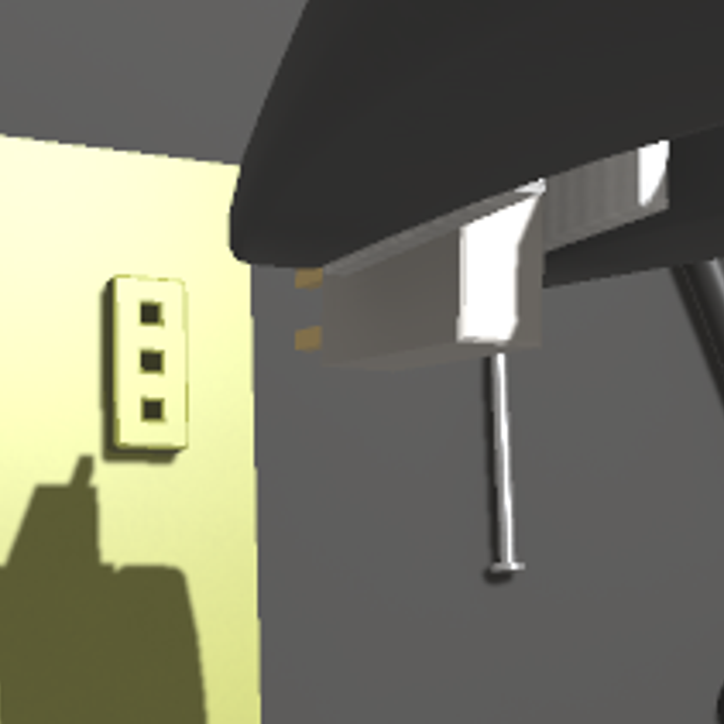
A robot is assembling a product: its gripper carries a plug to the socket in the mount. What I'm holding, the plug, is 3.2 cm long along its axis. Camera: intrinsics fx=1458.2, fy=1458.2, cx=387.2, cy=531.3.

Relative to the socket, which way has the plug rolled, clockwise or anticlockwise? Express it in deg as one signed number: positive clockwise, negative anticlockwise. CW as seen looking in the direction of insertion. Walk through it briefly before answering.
Across its tip, its midline runs from (303, 350) to (305, 207)
Matched to the socket, that would run from (303, 350) to (305, 207)
So it's rolled about 0°
Answer: 0

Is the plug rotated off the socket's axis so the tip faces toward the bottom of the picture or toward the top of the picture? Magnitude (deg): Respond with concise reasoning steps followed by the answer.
Tip at (304, 279)
30 mm back along its center line: (492, 218)
If it were straight, that would be at (485, 163)
The difference has a component of 52.8 px toward the bottom of the picture
At about 15.28 px/mm, that's 52.8 / 15.28 = 3.5 mm
Its tail end leans asin(3.5 / 30) = 7° that way, so its tip points toward the top of the picture
Answer: 7 degrees up
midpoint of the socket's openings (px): (152, 361)
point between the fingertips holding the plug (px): (386, 249)
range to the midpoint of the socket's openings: 15.4 cm
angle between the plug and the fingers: 2 degrees
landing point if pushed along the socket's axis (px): (171, 364)
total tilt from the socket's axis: 7 degrees
